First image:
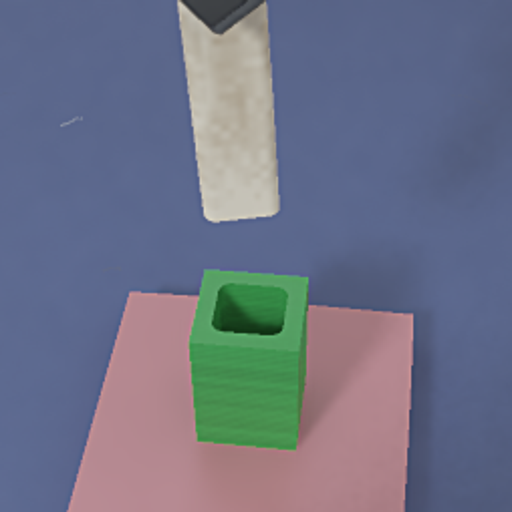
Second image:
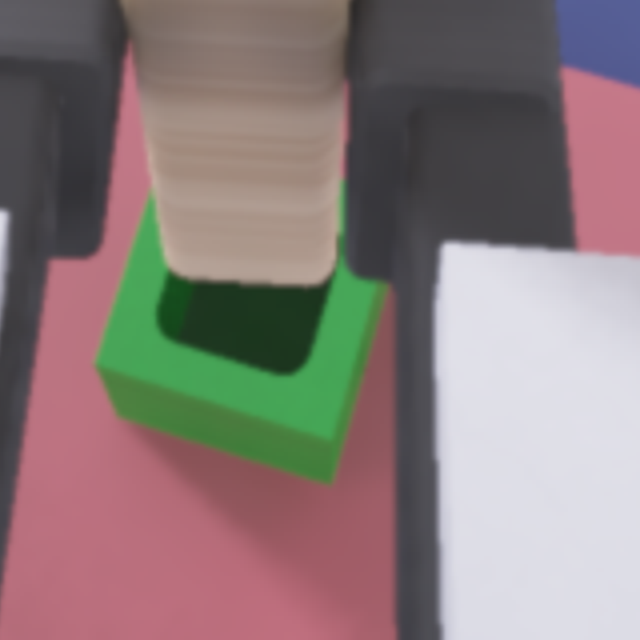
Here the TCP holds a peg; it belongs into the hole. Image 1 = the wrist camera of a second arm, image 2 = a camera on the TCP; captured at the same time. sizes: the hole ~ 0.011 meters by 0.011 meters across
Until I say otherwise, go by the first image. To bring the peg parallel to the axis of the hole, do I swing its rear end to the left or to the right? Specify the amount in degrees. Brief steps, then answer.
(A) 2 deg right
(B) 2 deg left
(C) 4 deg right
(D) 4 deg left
Tip at (239, 196)
20 mm back along its center line: (228, 77)
If it were straight, that would be at (233, 77)
The difference has a component of 5.7 px to the left
At about 7.79 px/mm, that's 5.7 / 7.79 = 0.7 mm
Its rear end leans asin(0.7 / 20) = 2° that way, so its tip points to the right
Answer: A
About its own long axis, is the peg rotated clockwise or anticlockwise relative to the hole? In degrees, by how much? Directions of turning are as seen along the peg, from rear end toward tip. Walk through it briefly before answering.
Across its tip, its midline runs from (202, 200) to (276, 192)
Matched to the hole, that would run from (202, 194) to (276, 197)
So it's rolled about 14° anticlockwise
Answer: anticlockwise, 14 deg
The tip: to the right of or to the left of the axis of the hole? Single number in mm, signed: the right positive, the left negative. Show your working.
Tip at (239, 196), hole at (250, 308)
Gap along the axis ≈ 21.8 mm
Pushed straight in, it lands at (243, 306)
Its miss has a component of 7.0 px to the left
Scale that way ≈ 6.47 px/mm
Offset = 7.0 / 6.47 = 1.1 mm
Answer: -1.1
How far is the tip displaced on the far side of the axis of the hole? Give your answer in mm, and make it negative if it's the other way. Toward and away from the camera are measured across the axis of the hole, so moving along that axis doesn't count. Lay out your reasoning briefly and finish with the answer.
Tip at (239, 196), hole at (250, 308)
Gap along the axis ≈ 21.8 mm
Pushed straight in, it lands at (243, 306)
Its miss has a component of 2.9 px further from the camera
Scale that way ≈ 4.44 px/mm
Offset = 2.9 / 4.44 = 0.7 mm
Answer: 0.7
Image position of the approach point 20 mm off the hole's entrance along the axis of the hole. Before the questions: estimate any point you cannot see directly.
(247, 208)
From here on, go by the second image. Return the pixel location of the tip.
(253, 195)
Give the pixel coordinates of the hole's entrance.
(249, 279)
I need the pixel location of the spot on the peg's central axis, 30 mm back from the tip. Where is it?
(246, 49)
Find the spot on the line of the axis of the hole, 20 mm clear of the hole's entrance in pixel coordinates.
(241, 217)
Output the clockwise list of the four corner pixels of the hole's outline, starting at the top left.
(197, 177), (349, 224), (303, 384), (147, 334)
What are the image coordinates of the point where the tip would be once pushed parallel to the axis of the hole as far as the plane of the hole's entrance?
(261, 264)
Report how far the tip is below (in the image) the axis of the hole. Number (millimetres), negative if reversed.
-1.0
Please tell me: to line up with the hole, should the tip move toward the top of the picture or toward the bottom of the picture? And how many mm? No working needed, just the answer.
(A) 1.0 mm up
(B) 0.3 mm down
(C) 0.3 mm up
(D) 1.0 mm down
D
